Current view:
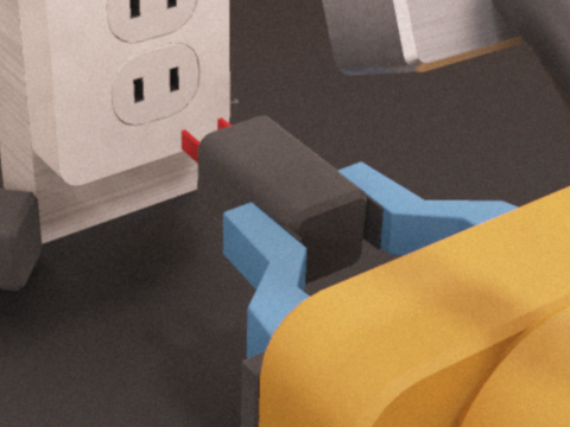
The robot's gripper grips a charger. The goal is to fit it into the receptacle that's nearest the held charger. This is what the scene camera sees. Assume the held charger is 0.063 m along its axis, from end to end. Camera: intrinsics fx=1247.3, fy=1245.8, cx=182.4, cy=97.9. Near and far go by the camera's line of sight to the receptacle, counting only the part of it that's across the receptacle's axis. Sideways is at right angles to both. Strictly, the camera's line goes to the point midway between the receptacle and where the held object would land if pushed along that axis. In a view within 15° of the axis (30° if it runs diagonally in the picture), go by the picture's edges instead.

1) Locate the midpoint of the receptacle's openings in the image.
[156, 84]
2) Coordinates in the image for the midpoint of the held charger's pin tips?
[200, 132]
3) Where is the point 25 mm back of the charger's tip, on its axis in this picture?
[248, 172]
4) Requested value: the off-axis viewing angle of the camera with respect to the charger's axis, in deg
44.3
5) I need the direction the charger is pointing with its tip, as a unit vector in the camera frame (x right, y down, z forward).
[-0.52, -0.43, 0.74]
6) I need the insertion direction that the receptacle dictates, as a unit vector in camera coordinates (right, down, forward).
[-0.53, -0.39, 0.75]
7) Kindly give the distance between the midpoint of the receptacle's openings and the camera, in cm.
38.4 cm
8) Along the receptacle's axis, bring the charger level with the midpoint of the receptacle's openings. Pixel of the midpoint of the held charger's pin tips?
[157, 99]
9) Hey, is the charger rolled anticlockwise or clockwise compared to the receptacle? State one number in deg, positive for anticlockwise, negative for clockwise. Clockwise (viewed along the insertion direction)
0.0
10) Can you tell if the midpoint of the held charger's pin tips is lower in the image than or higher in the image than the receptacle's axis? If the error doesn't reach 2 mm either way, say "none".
Lower
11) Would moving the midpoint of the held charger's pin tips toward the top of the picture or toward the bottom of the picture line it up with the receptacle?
Up
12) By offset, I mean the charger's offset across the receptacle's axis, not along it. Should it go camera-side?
Yes.
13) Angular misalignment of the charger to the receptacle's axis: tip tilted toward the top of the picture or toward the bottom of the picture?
Up
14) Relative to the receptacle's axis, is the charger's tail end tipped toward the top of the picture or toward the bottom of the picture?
Down
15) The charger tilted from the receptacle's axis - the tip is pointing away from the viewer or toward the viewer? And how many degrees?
1.7° toward
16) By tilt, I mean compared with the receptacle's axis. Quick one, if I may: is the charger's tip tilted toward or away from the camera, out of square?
Toward
